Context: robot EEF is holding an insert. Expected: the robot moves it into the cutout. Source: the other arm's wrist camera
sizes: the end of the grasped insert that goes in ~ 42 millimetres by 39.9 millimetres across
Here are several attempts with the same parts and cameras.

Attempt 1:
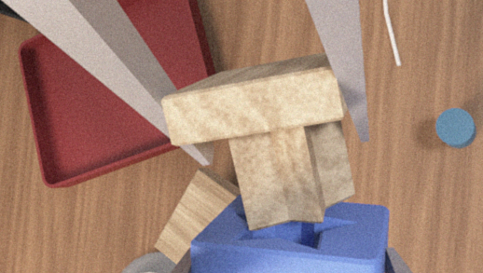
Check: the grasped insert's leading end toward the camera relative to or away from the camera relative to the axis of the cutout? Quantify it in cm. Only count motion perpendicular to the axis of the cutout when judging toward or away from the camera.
away, 0.4 cm

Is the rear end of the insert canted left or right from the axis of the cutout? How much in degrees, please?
left, 13°

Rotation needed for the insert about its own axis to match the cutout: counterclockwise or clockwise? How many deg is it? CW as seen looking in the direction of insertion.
0°
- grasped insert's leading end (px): (297,209)
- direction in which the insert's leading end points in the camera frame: [0.20, 0.96, 0.19]
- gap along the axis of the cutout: 0.4 cm

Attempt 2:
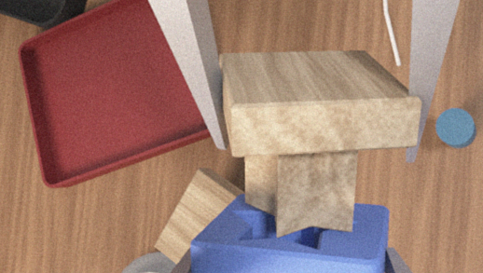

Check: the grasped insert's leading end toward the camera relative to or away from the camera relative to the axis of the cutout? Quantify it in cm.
away, 0.4 cm

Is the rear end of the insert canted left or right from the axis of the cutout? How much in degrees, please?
right, 1°

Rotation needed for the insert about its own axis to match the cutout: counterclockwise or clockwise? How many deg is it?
clockwise, 23°
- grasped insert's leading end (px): (304,210)
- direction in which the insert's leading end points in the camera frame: [-0.02, 0.93, 0.38]
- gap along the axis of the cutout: 0.4 cm

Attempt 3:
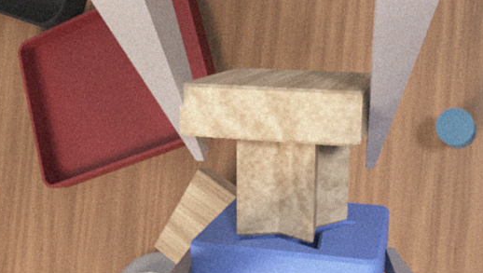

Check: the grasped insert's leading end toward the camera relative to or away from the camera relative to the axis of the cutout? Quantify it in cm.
0.0 cm

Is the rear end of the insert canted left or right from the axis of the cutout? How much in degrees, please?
0°

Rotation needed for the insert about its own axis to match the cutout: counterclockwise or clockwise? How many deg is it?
0°
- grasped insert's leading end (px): (286,222)
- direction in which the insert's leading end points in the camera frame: [-0.02, 0.98, 0.19]
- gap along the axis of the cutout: 0.0 cm

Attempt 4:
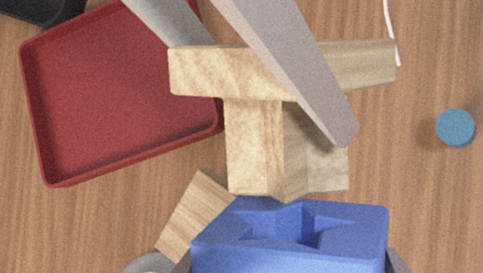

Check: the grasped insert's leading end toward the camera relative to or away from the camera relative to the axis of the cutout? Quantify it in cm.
away, 0.3 cm

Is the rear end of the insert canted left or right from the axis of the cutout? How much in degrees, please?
left, 3°

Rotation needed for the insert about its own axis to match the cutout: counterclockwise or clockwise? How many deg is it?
counterclockwise, 26°
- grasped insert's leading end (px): (289,188)
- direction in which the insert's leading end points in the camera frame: [0.04, 0.99, 0.16]
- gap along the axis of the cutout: 1.2 cm

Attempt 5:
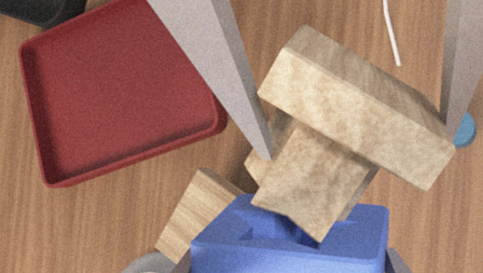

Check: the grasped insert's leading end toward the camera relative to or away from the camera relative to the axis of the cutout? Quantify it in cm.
toward, 0.4 cm

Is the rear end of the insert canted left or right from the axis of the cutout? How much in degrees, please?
right, 29°

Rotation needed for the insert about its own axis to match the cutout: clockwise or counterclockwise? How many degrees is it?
clockwise, 7°
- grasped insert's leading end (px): (290,202)
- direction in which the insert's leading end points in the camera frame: [-0.49, 0.82, 0.30]
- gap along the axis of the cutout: 0.9 cm

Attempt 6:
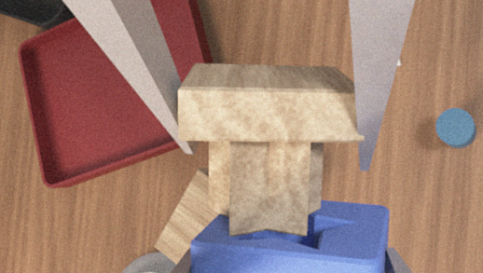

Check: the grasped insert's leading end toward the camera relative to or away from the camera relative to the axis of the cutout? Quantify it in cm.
away, 0.3 cm

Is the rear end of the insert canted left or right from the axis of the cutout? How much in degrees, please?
right, 1°

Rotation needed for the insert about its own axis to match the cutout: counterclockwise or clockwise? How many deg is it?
clockwise, 18°
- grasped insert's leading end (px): (265,218)
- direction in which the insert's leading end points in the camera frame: [-0.03, 0.97, 0.23]
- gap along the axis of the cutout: 0.1 cm

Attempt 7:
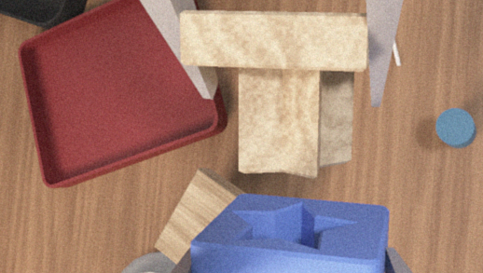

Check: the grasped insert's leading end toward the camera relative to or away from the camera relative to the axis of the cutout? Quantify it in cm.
0.0 cm

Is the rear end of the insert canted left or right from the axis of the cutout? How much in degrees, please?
0°

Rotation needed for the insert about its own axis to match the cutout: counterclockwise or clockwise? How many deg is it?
0°
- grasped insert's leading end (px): (289,163)
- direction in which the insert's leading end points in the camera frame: [-0.02, 0.98, 0.19]
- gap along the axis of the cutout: 2.2 cm

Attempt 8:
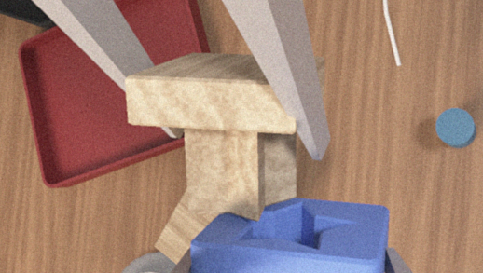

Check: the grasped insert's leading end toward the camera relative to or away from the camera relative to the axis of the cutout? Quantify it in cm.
away, 1.4 cm

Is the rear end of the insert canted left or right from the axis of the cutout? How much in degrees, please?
left, 1°

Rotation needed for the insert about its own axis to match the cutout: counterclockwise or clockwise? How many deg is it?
0°
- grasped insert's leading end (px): (238,201)
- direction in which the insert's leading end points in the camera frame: [0.00, 0.97, 0.26]
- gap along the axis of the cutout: 0.3 cm
